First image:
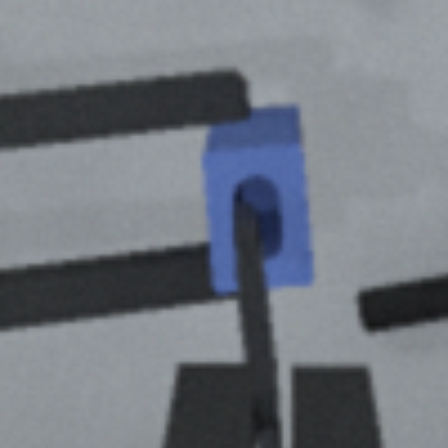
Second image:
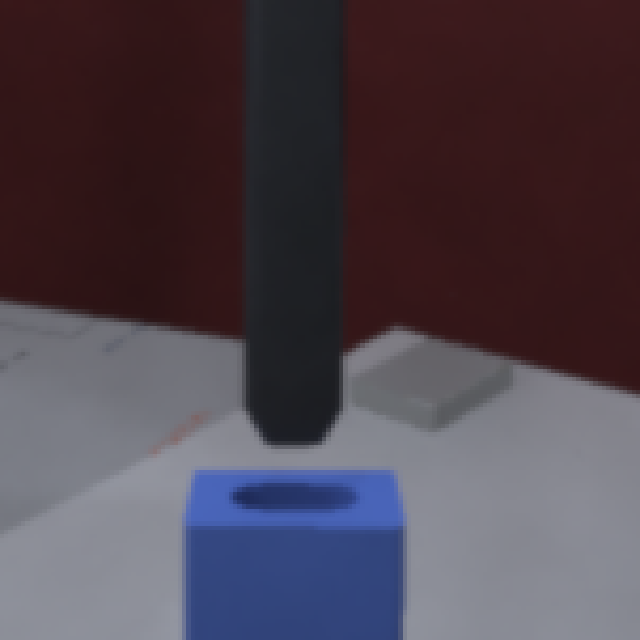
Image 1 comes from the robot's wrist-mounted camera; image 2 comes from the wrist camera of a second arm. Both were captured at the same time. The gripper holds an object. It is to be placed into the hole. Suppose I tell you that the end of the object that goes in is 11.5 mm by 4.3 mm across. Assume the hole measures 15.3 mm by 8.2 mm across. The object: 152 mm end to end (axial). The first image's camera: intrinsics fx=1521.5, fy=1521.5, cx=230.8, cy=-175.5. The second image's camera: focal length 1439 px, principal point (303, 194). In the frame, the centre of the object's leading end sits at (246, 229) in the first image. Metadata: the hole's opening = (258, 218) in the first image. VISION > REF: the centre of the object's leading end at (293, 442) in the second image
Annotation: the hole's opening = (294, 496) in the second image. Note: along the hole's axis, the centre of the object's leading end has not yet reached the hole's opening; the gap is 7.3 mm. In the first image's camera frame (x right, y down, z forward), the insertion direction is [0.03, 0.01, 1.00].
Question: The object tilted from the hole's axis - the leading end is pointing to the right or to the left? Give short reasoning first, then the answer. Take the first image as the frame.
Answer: Leading end at (246, 229)
50 mm back along its center line: (256, 320)
If it were straight, that would be at (239, 321)
The difference has a component of 16.9 px to the right
At about 7.15 px/mm, that's 16.9 / 7.15 = 2.4 mm
Its tail end leans asin(2.4 / 50) = 3° that way, so its leading end points to the left
Answer: left
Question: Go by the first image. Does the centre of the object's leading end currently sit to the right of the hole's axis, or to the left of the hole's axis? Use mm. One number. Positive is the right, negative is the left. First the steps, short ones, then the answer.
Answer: Leading end at (246, 229), hole at (258, 218)
Gap along the axis ≈ 7.3 mm
Pushed straight in, it lands at (247, 218)
Its miss has a component of 10.9 px to the left
Scale that way ≈ 5.63 px/mm
Offset = 10.9 / 5.63 = 1.9 mm
Answer: -1.9
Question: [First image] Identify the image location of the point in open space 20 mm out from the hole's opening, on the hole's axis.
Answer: (256, 249)
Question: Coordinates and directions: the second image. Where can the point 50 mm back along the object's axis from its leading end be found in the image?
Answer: (295, 10)
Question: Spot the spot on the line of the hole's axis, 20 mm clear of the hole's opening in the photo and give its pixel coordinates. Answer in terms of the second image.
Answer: (295, 333)
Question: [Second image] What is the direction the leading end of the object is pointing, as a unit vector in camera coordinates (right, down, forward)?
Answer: [-0.01, 0.99, 0.12]
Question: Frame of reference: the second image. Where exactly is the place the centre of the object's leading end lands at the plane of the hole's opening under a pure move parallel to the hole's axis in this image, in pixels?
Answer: (293, 502)
